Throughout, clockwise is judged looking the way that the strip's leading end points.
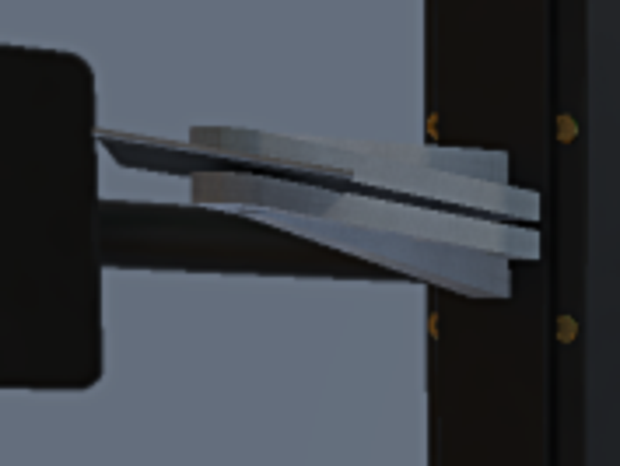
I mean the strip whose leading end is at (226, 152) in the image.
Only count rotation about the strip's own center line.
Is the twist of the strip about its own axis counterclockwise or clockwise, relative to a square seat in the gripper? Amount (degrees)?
6° counterclockwise
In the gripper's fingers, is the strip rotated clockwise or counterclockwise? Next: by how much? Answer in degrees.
6° counterclockwise
